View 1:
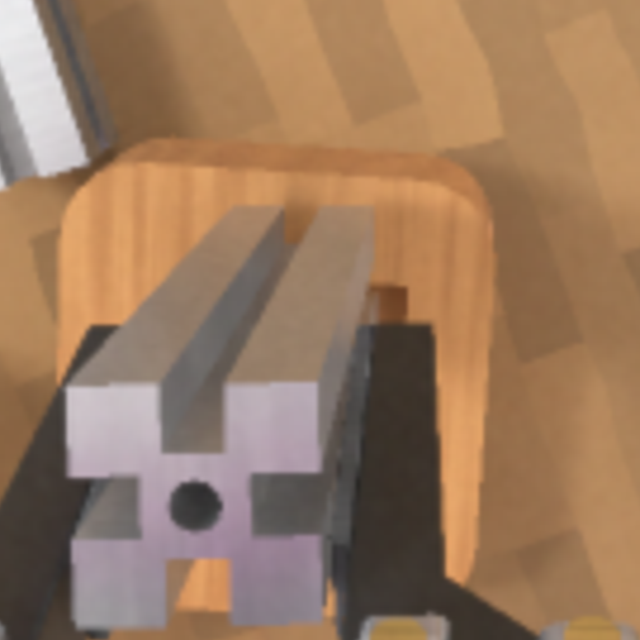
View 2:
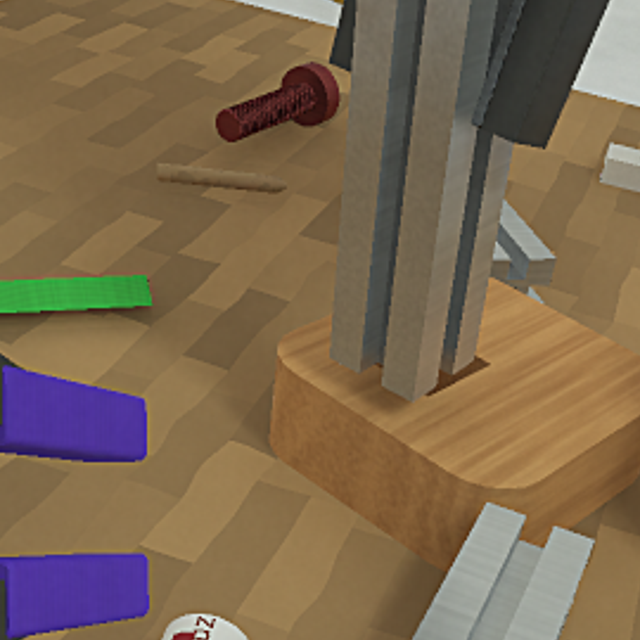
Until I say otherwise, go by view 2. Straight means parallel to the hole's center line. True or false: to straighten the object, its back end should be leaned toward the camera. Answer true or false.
false
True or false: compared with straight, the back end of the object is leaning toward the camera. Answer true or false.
true
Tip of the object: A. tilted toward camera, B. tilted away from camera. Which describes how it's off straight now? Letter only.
B
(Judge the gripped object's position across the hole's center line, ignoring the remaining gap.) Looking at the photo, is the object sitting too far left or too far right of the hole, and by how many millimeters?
Too far left, 3.8 mm
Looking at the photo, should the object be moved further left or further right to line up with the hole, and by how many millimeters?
Further right, 3.8 mm
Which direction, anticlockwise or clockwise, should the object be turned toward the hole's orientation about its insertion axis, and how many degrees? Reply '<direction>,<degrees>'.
clockwise,4.2
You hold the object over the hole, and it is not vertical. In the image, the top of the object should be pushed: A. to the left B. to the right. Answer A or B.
B
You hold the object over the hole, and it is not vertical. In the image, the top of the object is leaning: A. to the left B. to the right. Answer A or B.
A
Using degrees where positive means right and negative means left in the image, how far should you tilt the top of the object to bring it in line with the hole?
2.4°
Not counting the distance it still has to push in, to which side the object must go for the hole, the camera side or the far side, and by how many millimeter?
To the far side, 12.9 mm.
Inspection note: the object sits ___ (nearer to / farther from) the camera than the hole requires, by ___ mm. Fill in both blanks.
Nearer to, 12.9 mm
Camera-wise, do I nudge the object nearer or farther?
farther
